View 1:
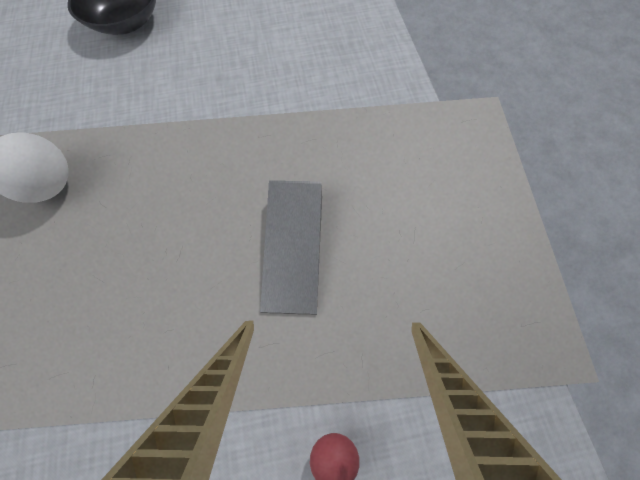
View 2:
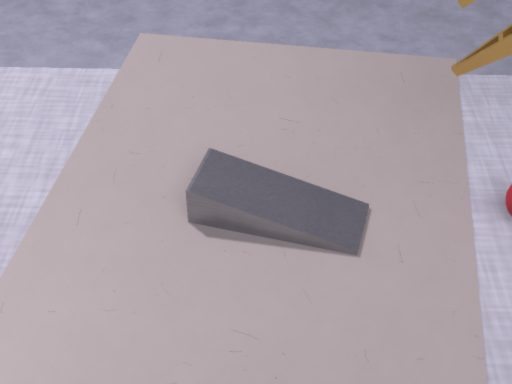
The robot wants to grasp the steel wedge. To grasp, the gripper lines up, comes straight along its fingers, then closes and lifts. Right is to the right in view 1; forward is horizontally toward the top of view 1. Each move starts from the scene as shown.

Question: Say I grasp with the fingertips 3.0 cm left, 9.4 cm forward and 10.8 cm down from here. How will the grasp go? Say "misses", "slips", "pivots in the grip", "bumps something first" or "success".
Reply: success

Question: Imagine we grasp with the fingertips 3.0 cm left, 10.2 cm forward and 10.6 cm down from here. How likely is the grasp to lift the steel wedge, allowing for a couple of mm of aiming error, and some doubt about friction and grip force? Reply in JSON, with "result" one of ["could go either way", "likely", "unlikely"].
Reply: {"result": "likely"}

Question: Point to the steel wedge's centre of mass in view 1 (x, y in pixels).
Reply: (293, 231)

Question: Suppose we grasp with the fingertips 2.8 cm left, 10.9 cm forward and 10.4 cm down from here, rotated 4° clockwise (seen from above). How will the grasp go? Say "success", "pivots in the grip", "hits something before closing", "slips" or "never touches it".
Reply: success

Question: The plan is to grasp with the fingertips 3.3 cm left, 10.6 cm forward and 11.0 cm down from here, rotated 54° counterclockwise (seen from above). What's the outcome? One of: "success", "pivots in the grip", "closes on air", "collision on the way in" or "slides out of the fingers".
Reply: collision on the way in

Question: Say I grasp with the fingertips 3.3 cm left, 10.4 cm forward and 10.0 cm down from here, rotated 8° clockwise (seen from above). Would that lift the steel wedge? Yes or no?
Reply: Yes

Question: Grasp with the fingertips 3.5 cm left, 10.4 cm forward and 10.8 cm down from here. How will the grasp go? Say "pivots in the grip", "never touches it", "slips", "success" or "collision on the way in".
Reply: success

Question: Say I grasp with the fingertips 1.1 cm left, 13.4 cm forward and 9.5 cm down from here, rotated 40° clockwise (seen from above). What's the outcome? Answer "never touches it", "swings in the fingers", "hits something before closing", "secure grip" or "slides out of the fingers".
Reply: slides out of the fingers

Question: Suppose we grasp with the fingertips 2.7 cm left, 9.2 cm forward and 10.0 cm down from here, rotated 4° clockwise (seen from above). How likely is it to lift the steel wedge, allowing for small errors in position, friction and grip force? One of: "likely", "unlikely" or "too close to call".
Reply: too close to call

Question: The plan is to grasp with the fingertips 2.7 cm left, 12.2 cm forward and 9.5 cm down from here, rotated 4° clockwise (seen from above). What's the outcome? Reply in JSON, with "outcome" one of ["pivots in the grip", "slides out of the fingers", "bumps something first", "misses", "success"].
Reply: {"outcome": "success"}
